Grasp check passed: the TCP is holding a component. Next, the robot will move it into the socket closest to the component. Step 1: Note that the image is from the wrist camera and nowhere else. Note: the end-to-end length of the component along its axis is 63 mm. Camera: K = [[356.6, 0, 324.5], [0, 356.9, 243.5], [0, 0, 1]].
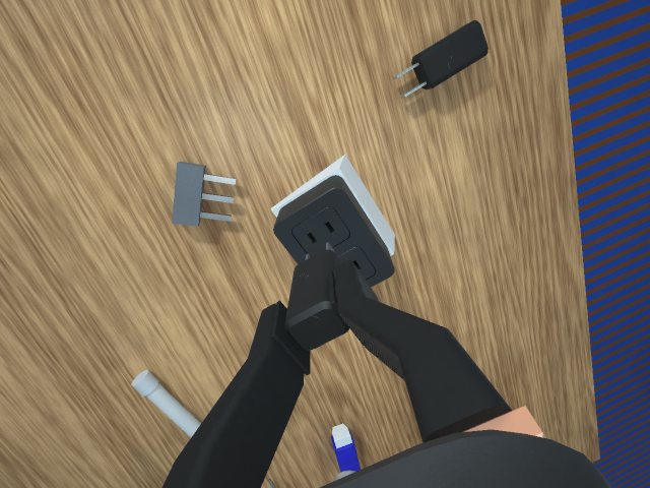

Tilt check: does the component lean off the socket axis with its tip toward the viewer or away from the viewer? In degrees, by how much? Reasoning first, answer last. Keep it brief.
Tip at (320, 252)
50 mm back along its center line: (318, 308)
If it were straight, that would be at (318, 308)
The difference has a component of 0.0 px toward the viewer
At about 2.02 px/mm, that's 0.0 / 2.02 = 0.0 mm
Its tail end leans asin(0.0 / 50) = 0° that way
Answer: 0°
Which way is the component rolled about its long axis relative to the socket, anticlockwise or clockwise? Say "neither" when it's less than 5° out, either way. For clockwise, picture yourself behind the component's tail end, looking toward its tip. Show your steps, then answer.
Across its tip, its midline runs from (309, 259) to (331, 246)
Matched to the socket, that would run from (309, 259) to (331, 246)
So it's rolled about 0°
Answer: neither
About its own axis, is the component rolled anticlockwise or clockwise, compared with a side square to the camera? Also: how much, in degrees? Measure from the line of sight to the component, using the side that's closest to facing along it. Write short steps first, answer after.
Across its tip, its midline runs from (309, 259) to (331, 246)
Square to the camera, that would run from (306, 252) to (333, 253)
So it's rolled about 35° anticlockwise
Answer: anticlockwise, 35°
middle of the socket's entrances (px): (320, 233)
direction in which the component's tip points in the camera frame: [0.01, -0.43, 0.90]
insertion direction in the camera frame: [0.01, -0.43, 0.90]
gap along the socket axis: 25.3 mm
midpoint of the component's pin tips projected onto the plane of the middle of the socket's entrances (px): (321, 233)
